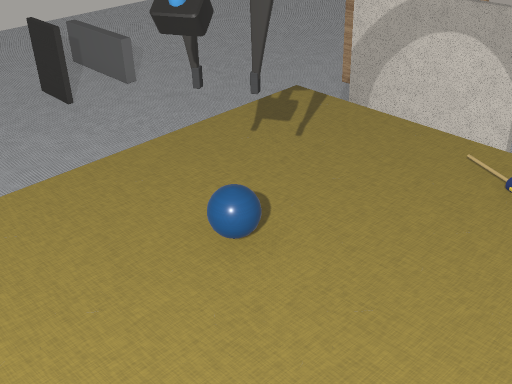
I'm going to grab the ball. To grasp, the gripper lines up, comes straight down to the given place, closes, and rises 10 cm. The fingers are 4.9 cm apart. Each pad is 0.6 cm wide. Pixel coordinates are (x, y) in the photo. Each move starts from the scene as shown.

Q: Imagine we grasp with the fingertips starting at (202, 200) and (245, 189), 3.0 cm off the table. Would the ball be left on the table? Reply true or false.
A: true

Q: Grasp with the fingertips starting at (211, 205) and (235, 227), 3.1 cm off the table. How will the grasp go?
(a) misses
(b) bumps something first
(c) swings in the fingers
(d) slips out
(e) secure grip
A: b
